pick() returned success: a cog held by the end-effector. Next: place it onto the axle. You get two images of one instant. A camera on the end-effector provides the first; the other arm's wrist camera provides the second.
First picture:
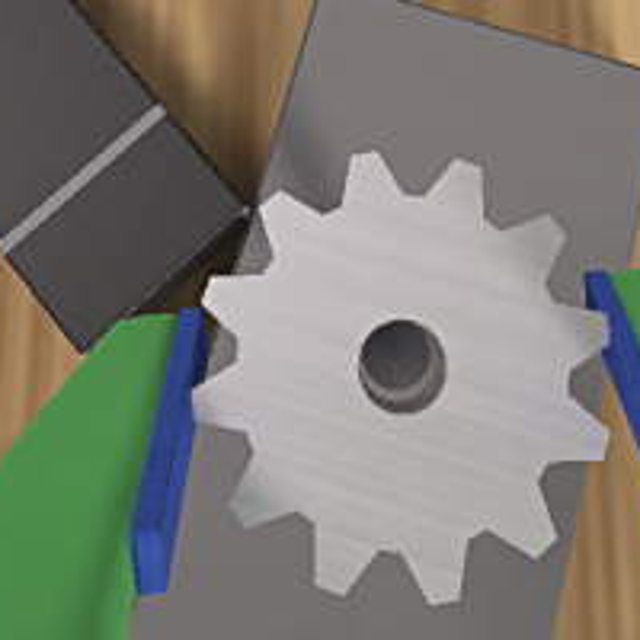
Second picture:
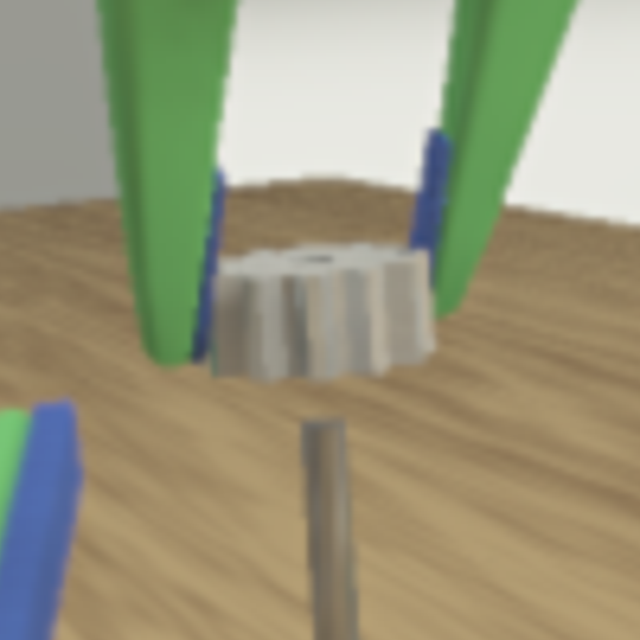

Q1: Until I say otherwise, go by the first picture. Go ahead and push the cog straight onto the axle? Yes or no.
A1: Yes. It's lined up and straight, so guide it straight on.
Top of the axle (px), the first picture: (395, 353)
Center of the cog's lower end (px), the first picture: (396, 358)
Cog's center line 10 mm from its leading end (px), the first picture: (400, 364)
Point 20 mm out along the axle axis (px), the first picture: (403, 363)
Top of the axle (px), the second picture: (322, 422)
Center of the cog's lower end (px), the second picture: (317, 359)
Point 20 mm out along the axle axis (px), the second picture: (313, 278)
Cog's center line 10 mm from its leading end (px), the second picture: (312, 287)
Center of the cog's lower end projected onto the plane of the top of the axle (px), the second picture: (321, 422)
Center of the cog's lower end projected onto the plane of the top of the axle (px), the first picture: (394, 354)
